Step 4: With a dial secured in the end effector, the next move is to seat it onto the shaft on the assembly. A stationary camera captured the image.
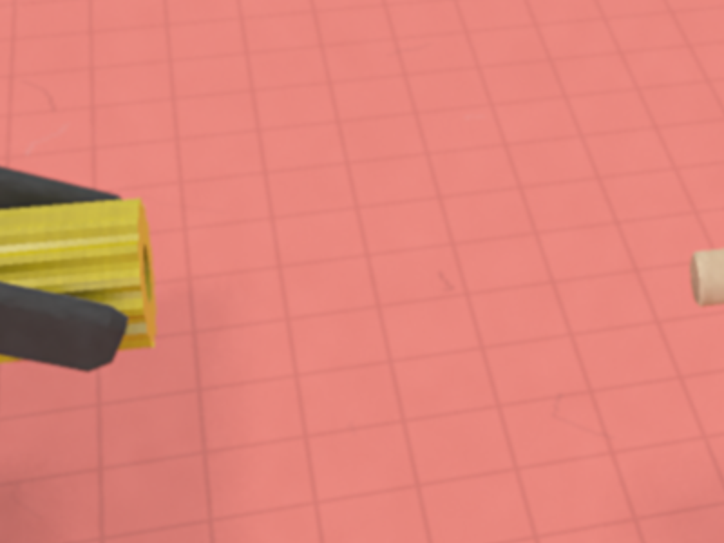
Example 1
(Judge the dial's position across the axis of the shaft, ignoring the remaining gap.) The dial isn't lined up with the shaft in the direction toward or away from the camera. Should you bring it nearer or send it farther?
Nearer
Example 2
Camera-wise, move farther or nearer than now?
Nearer
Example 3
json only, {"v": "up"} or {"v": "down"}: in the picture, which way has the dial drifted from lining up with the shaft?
{"v": "up"}
